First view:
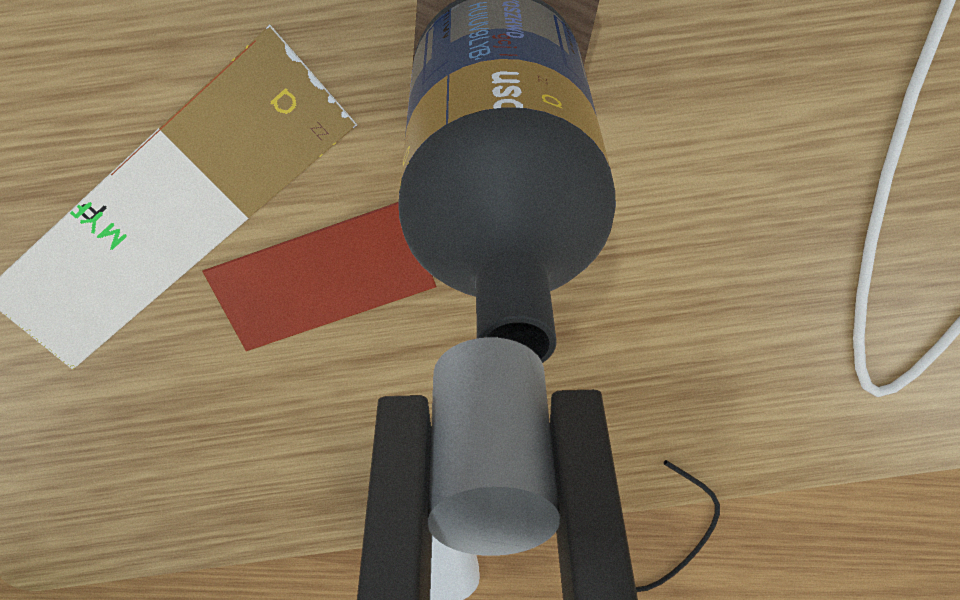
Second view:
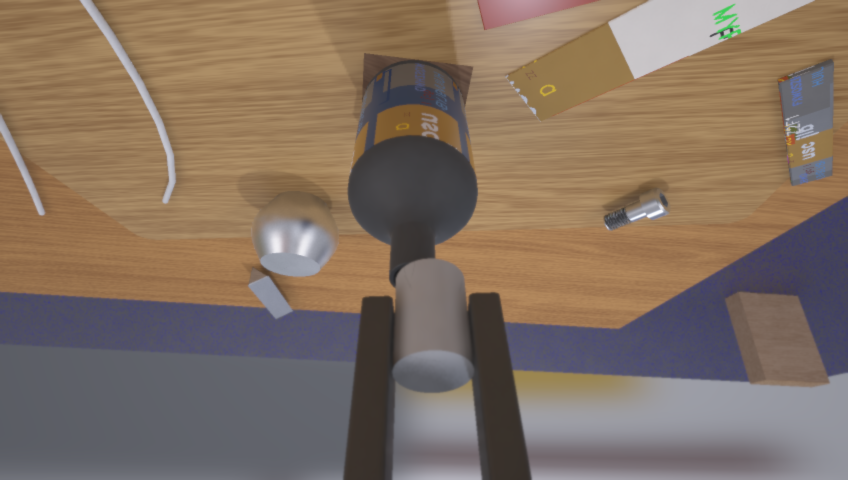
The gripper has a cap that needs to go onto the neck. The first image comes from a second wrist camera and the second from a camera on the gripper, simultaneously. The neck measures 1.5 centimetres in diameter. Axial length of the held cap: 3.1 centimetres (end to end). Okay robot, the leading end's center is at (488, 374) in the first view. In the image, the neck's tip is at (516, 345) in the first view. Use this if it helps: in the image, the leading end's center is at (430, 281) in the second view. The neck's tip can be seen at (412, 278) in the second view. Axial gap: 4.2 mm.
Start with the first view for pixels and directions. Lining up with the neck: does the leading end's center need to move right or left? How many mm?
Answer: right, 5.5 mm

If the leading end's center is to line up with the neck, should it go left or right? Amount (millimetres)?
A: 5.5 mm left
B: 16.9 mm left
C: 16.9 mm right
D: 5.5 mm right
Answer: D

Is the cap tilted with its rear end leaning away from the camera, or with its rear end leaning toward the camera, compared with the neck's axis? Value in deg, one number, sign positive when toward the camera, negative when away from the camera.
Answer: 0

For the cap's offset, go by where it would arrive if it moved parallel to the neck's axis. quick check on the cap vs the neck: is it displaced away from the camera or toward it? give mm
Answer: away from the camera, 3.1 mm

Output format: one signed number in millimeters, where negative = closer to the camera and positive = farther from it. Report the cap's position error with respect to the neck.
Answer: 3.1
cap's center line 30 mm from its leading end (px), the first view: (493, 519)
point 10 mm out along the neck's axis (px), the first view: (519, 386)
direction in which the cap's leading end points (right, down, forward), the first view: [-0.02, -0.69, 0.72]
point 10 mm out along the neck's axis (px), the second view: (412, 304)
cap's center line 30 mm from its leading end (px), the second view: (433, 370)
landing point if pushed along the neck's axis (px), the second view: (429, 271)
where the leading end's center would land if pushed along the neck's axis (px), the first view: (488, 358)
